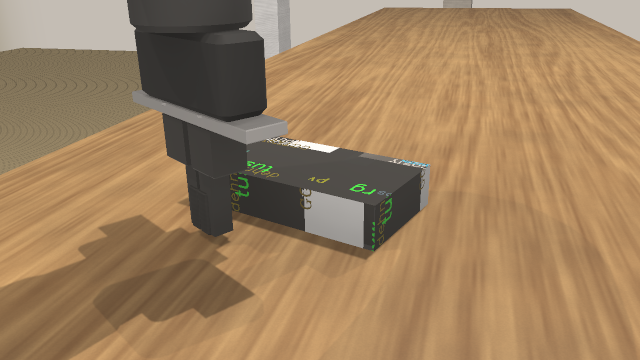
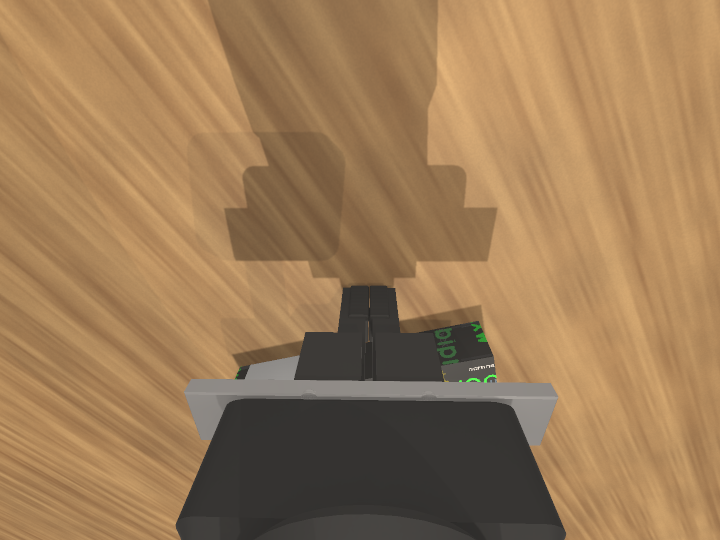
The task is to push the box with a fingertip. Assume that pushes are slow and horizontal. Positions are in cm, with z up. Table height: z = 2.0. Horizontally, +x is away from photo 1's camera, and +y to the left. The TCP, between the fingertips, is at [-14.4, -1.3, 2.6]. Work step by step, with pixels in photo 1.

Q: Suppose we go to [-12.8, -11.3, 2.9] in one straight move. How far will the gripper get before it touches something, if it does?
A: Path of the gripper's tip: [212, 226] to [398, 205]
Height above the table: 0.6 cm to 0.9 cm
After 3.3 cm, a finger hits the box at [275, 210].
Answer: About 3.3 cm
